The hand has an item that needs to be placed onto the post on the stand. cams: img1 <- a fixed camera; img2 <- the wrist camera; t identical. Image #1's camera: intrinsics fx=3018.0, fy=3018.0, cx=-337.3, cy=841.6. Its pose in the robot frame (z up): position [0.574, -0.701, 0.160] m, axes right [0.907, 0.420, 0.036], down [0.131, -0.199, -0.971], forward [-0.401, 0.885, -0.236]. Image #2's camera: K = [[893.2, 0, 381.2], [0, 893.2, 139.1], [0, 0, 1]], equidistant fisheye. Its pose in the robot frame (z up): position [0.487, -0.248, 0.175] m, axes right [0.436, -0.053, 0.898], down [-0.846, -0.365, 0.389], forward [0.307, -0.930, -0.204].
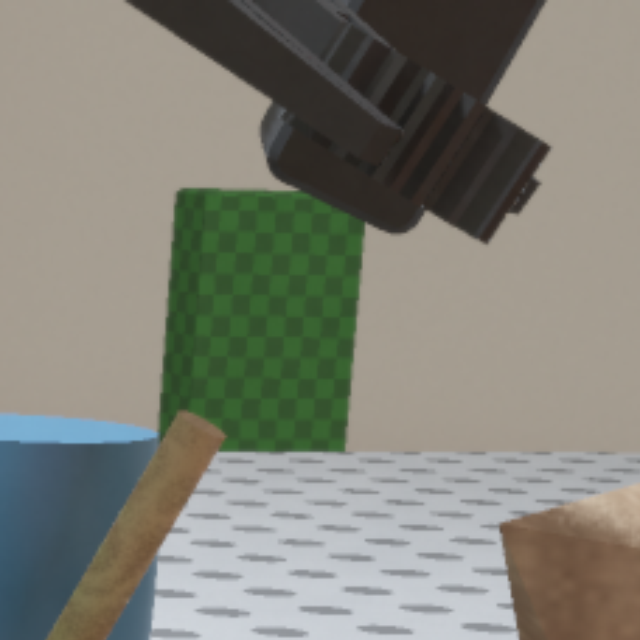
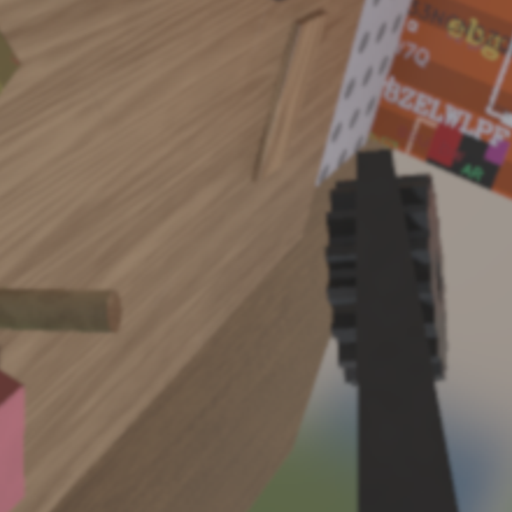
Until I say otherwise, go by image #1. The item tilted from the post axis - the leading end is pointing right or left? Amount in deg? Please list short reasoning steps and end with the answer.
Leading end at [383, 181]
10 mm back along its center line: [436, 100]
If it were straight, that would be at [432, 98]
The difference has a component of 3.8 px right
At about 9.27 px/mm, that's 3.8 / 9.27 = 0.4 mm
Its back end leans asin(0.4 / 10) = 2° that way, so its leading end points left
Answer: 2° left

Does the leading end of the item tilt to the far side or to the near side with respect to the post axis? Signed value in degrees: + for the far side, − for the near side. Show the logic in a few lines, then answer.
If it were straight, the item would be seen about 84° from end-on
It's seen about 89° from end-on
Its back end leans 89 - 84 = 5° to the far side, so its leading end points to the near side
Answer: -5

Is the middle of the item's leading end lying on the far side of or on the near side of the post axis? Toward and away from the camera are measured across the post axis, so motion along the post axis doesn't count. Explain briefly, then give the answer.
Image #1: leading end at [383, 181], post at [202, 424]
Image #2: leading end at [345, 283], post at [114, 311]
Let g be the gap along the axis, d the offset away from image #1's camera, and s the offset to the right in image #1
s ≈ 3.6 mm
In image #1 it looks 32.3 mm out along the axis: 0.98 g + 0.2 d = 32.3
In image #2 it looks 29.2 mm out along the axis: 0.94 g - 0.34 d = 29.2
Solving: g = 32.3 mm, d = 3.3 mm
Answer: far side
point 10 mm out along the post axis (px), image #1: [247, 346]
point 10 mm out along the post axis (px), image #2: [183, 312]
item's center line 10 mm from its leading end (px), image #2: [422, 277]
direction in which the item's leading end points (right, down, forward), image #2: [-0.99, 0.09, 0.11]
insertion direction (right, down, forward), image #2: [-1.00, 0.03, 0.04]
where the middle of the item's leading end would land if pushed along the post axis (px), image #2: [106, 284]
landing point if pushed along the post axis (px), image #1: [233, 435]

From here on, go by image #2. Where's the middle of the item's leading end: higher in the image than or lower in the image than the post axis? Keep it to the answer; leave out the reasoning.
higher
